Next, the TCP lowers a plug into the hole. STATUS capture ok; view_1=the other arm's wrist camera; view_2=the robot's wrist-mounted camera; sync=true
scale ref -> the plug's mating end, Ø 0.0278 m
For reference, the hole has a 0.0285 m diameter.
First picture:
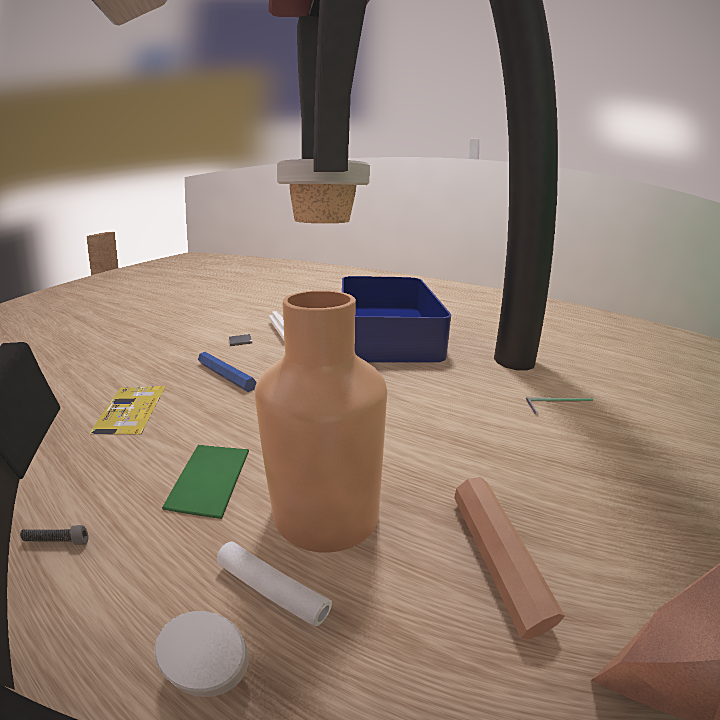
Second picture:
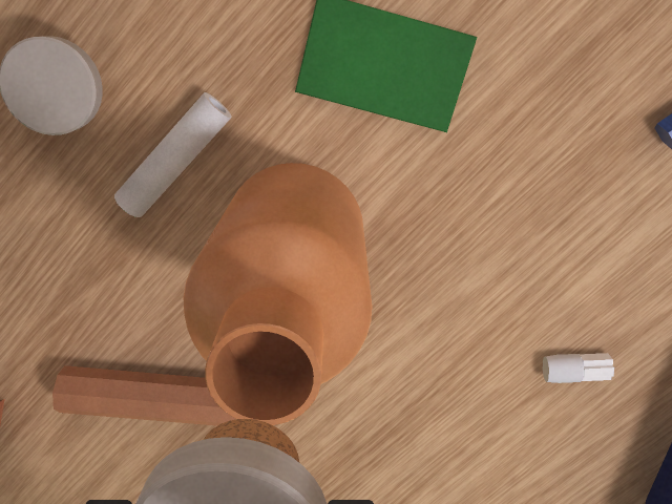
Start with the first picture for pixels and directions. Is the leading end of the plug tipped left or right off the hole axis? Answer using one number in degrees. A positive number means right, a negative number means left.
-1
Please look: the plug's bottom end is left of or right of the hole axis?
Right
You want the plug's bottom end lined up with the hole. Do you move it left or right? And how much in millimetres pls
Left, 1.4 mm
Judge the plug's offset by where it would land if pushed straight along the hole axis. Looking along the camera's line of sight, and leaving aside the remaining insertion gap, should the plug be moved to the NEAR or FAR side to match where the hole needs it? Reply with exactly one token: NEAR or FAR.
NEAR
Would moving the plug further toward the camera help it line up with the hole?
Yes
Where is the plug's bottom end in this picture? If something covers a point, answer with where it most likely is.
(321,220)
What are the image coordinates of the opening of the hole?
(318,299)
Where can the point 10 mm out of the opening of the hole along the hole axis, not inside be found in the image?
(318,277)
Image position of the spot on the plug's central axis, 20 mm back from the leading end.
(323,174)
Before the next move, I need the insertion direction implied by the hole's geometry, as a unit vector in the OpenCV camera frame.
[-0.02, 0.92, 0.39]
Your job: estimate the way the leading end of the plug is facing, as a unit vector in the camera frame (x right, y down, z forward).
[-0.05, 0.91, 0.42]
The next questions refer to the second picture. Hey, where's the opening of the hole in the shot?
(263,376)
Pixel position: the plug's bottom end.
(248,461)
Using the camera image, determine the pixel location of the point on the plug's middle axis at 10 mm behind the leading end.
(240,492)
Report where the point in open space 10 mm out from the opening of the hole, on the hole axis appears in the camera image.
(258,396)
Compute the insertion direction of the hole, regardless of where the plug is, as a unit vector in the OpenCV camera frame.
[0.00, -0.33, 0.94]
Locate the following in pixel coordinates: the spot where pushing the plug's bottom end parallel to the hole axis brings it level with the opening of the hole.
(265,381)
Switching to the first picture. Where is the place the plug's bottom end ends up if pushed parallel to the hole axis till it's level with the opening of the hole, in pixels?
(322,298)
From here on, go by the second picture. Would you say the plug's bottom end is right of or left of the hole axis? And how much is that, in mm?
Right, 0.9 mm
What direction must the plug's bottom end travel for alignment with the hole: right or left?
Left
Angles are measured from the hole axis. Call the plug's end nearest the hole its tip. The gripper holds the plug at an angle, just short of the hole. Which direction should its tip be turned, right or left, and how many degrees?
Left, 2 degrees
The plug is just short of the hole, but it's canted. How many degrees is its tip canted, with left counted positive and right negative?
-2°
